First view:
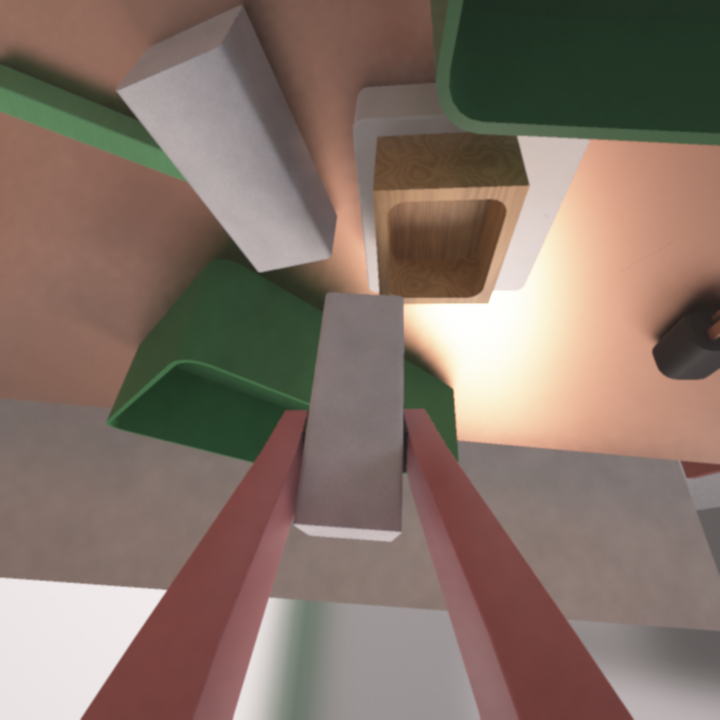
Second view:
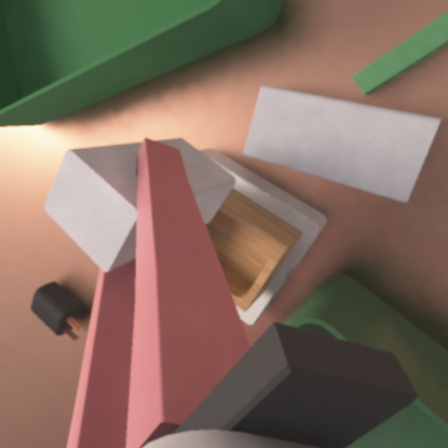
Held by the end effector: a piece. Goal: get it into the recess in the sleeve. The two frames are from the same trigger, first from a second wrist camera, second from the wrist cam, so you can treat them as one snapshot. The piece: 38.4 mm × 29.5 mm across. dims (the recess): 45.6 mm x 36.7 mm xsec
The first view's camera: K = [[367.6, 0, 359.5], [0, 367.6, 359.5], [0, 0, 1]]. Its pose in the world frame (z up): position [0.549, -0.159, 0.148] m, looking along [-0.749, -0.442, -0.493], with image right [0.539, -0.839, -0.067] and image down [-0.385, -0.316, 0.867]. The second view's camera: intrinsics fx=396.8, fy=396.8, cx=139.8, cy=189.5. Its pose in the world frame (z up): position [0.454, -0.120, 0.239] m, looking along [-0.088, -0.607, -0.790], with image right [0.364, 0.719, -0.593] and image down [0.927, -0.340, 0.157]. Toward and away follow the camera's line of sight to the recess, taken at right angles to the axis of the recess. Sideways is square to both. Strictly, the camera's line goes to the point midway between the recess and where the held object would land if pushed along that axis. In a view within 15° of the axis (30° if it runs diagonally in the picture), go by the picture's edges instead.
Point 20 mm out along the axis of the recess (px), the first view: (442, 301)
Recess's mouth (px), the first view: (440, 256)
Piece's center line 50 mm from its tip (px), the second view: (135, 196)
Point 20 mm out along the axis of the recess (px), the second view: (204, 260)
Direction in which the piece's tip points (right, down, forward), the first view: [0.07, -0.87, 0.49]
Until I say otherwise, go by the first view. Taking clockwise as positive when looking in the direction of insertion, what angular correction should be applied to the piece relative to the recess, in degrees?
-5°
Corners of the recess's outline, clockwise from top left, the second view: (202, 198), (276, 248), (242, 302), (176, 250)
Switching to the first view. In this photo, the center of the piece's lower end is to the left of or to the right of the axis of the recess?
Left
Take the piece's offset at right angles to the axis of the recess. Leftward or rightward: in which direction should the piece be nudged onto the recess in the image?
Rightward
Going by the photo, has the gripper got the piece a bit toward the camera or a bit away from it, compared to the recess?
A bit away from the camera, 28.3 mm.
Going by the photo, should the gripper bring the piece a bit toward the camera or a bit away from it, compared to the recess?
A bit toward the camera, 28.3 mm.
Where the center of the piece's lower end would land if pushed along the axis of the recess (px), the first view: (365, 306)
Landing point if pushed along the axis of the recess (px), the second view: (202, 177)
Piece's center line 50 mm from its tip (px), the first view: (355, 441)
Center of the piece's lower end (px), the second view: (193, 180)
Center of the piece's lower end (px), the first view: (364, 323)
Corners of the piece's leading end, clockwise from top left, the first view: (325, 291), (404, 295), (395, 349), (332, 346)
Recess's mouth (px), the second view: (221, 249)
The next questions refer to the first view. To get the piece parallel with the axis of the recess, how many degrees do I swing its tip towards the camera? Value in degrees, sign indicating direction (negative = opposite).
0
